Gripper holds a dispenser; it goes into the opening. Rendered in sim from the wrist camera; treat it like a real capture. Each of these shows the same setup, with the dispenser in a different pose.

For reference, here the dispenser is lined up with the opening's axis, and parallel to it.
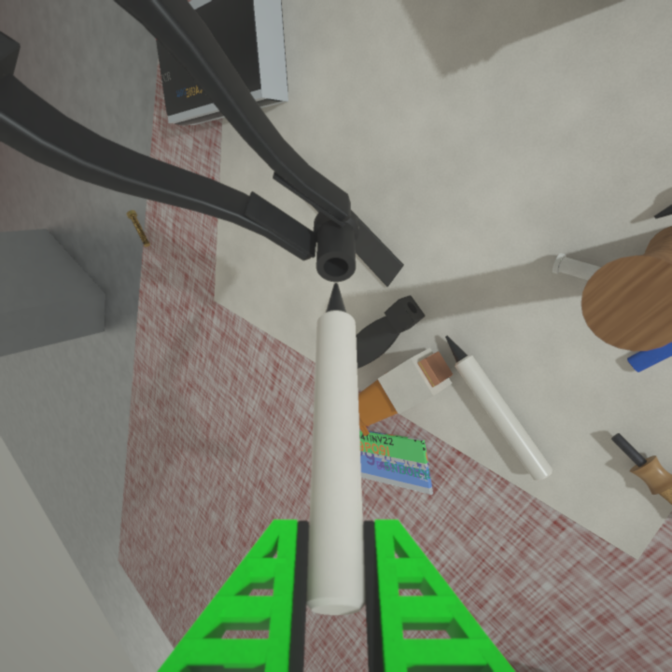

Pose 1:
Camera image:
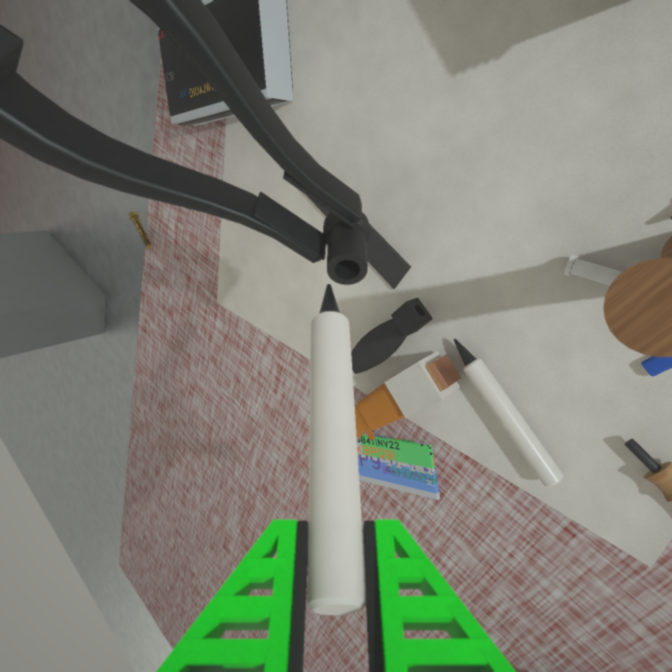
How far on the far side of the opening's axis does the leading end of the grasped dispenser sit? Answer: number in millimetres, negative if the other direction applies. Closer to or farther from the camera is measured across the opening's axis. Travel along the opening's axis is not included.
2.4

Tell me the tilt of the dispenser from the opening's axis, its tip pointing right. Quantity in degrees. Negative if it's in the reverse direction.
-2

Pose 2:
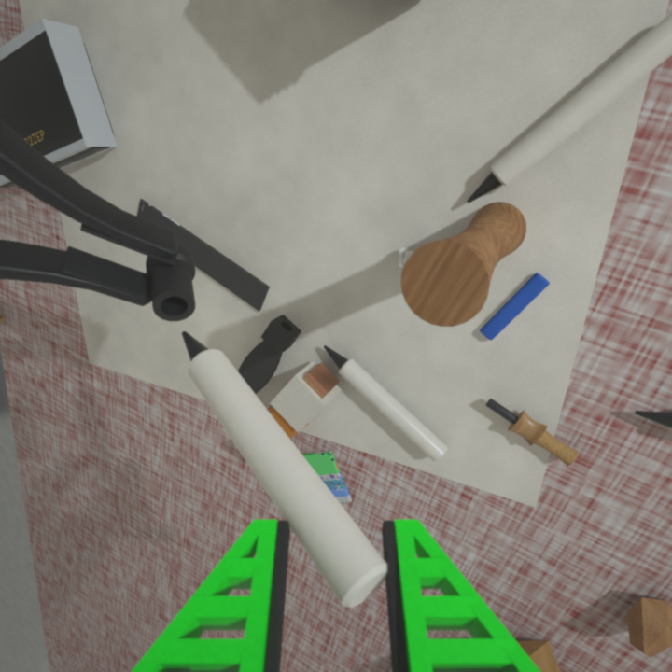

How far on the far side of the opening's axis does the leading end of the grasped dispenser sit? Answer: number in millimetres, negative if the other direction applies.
0.9

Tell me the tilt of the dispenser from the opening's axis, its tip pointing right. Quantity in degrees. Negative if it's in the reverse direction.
-18

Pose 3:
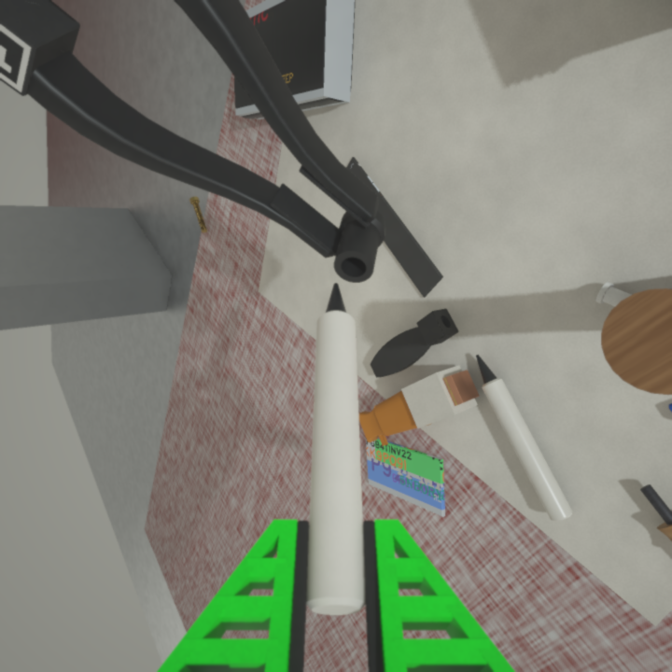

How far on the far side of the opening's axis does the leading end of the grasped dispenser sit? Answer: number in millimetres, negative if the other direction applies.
2.4

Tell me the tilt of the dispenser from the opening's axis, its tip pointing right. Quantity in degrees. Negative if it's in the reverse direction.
-10

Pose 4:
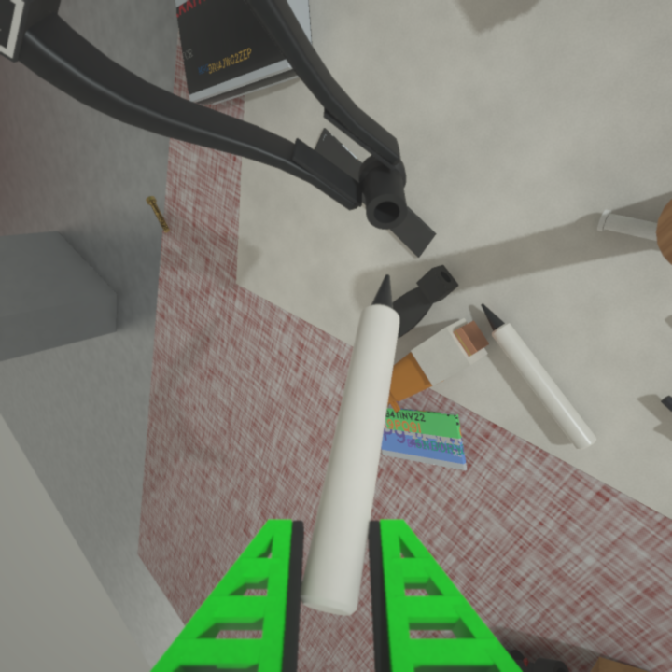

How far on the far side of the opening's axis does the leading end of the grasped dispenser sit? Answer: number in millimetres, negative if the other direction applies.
9.4

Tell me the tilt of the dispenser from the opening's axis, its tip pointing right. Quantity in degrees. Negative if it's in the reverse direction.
12

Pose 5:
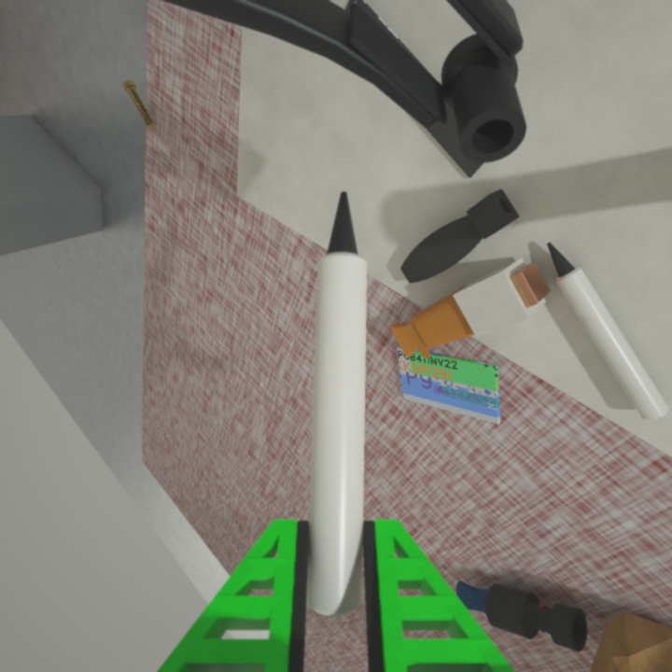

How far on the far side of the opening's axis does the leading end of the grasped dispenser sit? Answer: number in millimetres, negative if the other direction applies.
7.8

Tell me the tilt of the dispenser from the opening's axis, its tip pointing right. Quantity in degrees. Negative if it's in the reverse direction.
5

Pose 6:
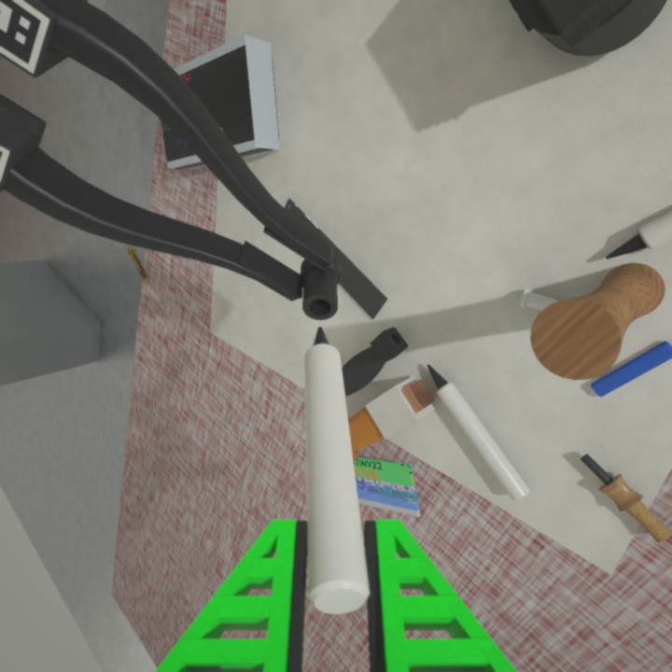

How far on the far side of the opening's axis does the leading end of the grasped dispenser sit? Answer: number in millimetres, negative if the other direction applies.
-3.6

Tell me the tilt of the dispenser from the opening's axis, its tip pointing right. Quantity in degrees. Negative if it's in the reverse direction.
-3

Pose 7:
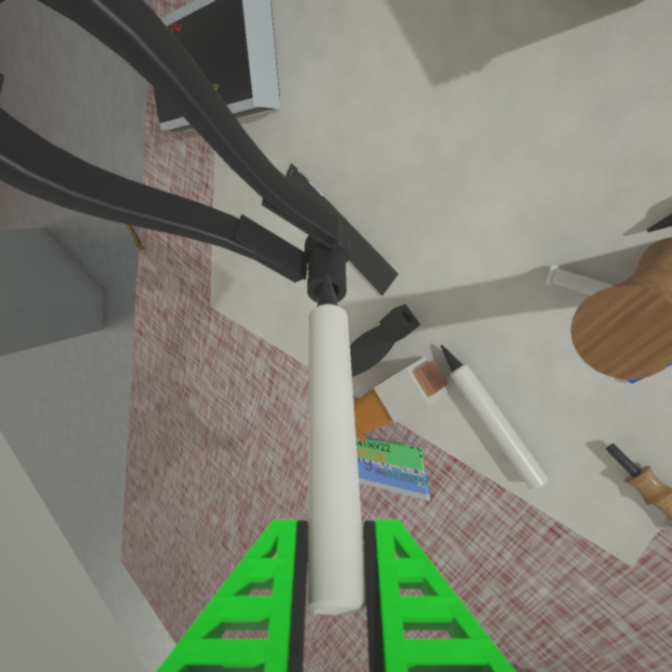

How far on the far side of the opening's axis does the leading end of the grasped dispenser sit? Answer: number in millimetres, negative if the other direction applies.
-8.5

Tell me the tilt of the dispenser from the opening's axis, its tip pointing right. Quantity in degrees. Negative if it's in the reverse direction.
-1
